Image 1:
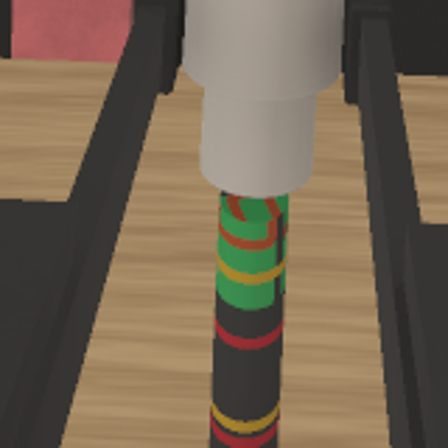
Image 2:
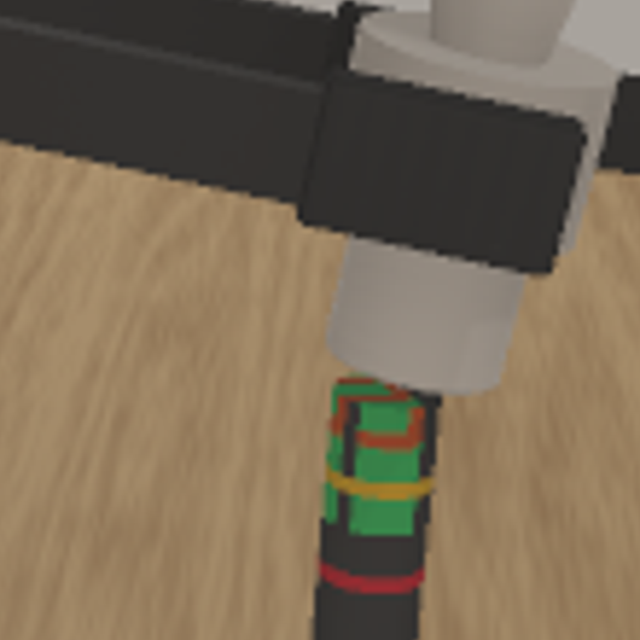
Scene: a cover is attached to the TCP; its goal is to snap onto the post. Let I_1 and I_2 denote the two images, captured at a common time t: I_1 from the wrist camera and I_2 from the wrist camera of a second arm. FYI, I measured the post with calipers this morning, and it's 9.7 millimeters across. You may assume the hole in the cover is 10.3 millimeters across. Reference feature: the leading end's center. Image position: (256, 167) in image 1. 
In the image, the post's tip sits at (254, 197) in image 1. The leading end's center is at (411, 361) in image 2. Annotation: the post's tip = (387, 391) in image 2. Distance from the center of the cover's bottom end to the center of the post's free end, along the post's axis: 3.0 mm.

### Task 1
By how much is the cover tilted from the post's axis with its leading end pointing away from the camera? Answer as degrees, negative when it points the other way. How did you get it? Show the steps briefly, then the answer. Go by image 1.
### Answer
If it were straight, the cover would be seen about 55° from end-on
It's seen about 63° from end-on
Its top leans 63 - 55 = 8° farther from the camera, so its leading end points closer to the camera
Answer: -8

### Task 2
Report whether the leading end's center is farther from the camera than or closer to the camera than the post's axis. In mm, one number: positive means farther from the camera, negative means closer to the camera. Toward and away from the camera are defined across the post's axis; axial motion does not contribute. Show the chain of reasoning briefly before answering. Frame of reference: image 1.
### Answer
Image 1: leading end at (256, 167), post at (254, 197)
Image 2: leading end at (411, 361), post at (387, 391)
Let g be the gap along the axis, d the offset away from image 1's camera, and s the offset to the right in image 1
s ≈ 0.1 mm
In image 1 it looks 3.5 mm out along the axis: 0.81 g + 0.58 d = 3.5
In image 2 it looks 1.9 mm across the axis (right is positive): 1.0 d + 0.04 s = 1.9
Solving: g = 3.0 mm, d = 1.9 mm
Answer: 1.9

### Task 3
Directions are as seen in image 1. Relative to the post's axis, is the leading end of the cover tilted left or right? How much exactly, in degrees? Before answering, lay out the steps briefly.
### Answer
Leading end at (256, 167)
20 mm back along its center line: (264, 20)
If it were straight, that would be at (262, 29)
The difference has a component of 2.0 px right
At about 7.08 px/mm, that's 2.0 / 7.08 = 0.3 mm
Its top leans asin(0.3 / 20) = 1° that way, so its leading end points left
Answer: left, 1°

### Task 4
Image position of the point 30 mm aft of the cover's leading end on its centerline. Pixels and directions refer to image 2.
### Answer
(490, 40)

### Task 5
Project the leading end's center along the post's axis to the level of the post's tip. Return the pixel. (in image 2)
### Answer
(408, 393)

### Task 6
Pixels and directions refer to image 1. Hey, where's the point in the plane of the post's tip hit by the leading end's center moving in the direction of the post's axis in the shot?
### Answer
(255, 188)
